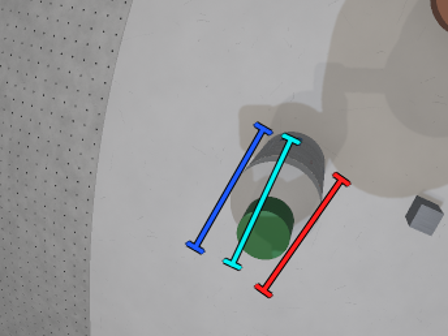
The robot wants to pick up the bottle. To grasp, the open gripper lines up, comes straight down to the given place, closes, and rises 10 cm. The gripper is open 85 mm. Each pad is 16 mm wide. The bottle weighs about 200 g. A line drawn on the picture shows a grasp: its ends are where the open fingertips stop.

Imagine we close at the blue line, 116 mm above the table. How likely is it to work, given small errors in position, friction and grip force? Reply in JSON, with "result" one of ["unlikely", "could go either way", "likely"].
{"result": "unlikely"}
